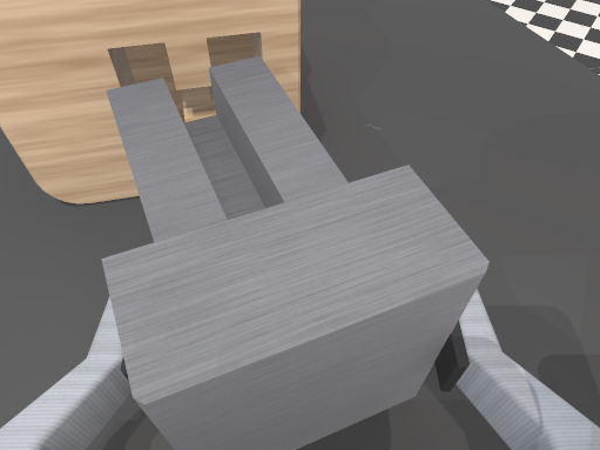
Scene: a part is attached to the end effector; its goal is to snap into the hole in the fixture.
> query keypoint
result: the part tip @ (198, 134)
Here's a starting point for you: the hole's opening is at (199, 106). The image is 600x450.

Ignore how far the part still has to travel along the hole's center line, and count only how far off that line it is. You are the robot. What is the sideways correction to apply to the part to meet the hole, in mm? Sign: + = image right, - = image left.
+1 mm
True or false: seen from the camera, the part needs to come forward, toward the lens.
True
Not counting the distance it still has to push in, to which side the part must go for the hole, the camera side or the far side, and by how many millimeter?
To the camera side, 1 mm.
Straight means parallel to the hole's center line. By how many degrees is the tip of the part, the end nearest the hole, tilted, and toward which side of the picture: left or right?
11° to the left
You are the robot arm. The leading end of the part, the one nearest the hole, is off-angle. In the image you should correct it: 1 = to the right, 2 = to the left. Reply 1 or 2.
1
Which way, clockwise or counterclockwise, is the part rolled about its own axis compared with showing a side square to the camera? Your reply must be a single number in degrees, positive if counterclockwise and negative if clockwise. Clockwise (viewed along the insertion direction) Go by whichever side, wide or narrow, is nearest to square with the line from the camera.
-11
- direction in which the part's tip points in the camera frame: [-0.40, -0.75, 0.53]
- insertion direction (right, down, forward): [-0.21, -0.80, 0.57]
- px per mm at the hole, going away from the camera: 3.0
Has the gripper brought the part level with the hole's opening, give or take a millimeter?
no
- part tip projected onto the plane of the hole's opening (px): (195, 109)
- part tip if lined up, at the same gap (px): (202, 131)
